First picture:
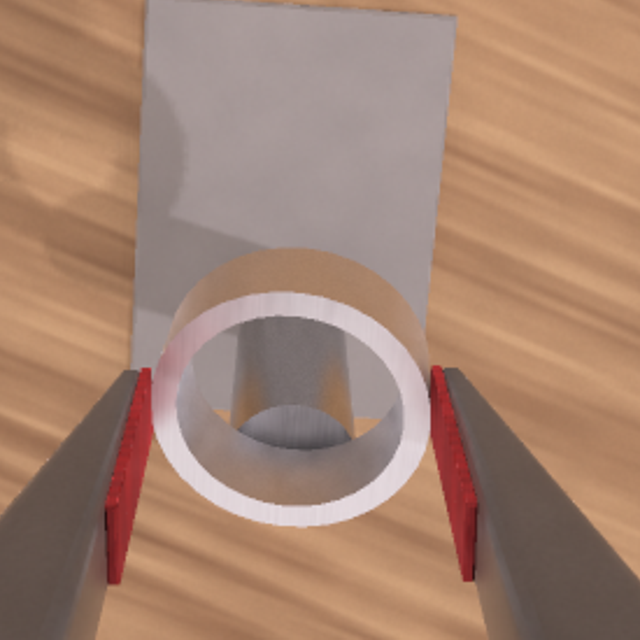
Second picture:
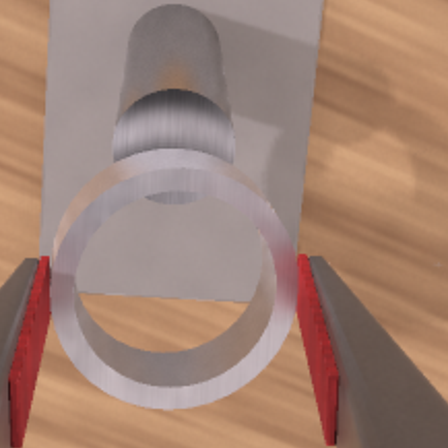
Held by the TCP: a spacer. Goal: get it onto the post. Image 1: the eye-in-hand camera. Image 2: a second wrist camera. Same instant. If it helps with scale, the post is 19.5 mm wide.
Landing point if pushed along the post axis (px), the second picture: [169, 252]
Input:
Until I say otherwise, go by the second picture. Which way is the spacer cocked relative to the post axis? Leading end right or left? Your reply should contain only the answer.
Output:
Left
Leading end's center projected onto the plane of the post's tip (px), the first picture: [297, 352]
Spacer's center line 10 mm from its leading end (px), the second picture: [175, 285]
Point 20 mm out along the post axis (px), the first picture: [291, 551]
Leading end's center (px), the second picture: [168, 261]
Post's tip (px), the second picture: [174, 147]
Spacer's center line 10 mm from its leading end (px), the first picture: [290, 406]
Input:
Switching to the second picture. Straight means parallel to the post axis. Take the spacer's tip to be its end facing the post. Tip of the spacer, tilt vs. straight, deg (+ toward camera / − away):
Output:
-7°
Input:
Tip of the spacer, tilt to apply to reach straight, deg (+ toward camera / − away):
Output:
7°
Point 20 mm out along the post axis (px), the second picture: [174, 201]
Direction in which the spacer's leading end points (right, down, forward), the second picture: [-0.12, -0.11, 0.99]
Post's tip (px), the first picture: [291, 464]
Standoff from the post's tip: 0.31 cm
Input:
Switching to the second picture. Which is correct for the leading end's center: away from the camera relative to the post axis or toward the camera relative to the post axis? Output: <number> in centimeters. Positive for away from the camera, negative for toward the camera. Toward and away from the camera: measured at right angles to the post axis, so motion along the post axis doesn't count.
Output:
1.81
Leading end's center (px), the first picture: [297, 362]
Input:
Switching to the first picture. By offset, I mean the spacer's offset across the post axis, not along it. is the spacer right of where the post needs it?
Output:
yes
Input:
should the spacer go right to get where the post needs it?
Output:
no
